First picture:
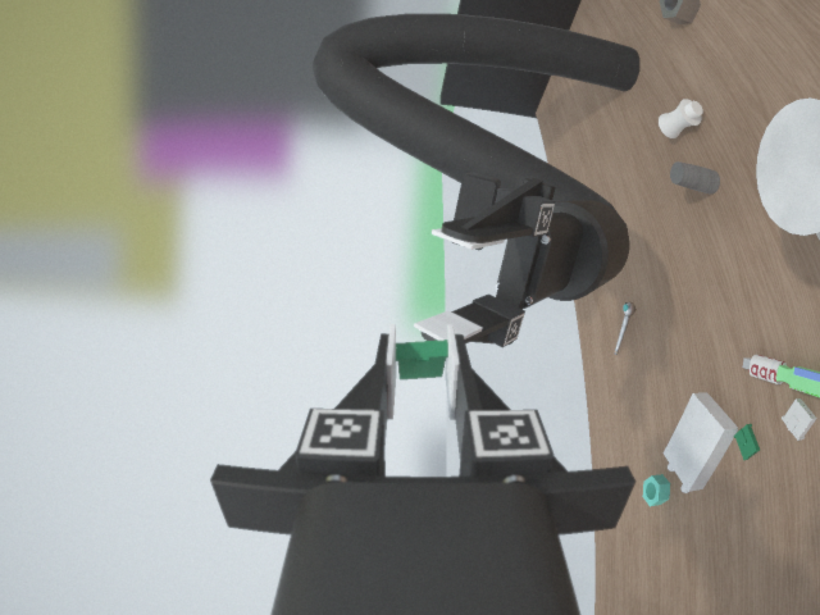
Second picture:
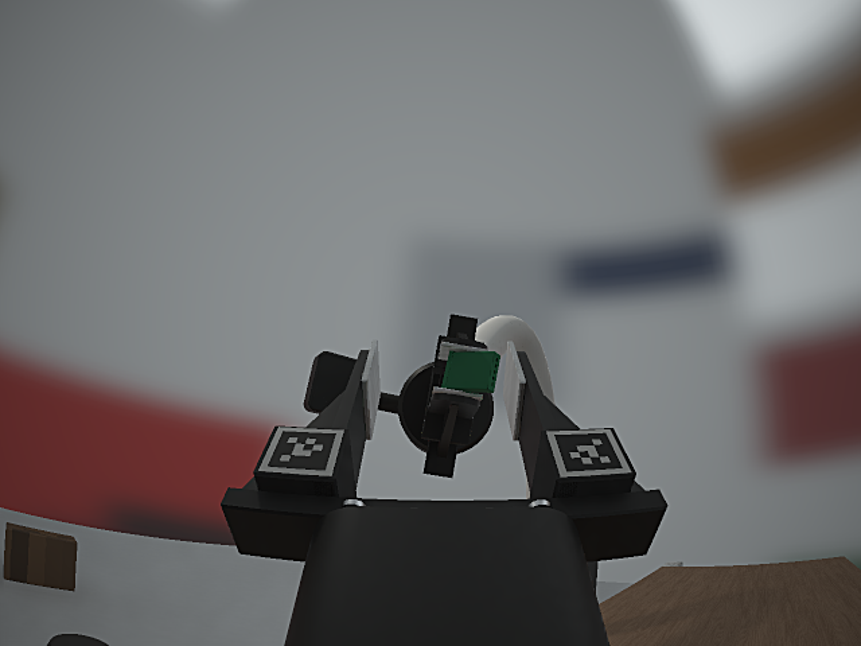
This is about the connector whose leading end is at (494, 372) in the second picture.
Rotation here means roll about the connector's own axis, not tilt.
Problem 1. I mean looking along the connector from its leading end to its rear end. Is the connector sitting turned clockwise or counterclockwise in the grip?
clockwise
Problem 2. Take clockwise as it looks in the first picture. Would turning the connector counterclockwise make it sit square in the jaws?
no
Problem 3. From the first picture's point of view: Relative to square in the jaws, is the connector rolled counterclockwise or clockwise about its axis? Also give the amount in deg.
5° counterclockwise
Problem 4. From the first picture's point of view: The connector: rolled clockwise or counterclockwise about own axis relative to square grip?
counterclockwise
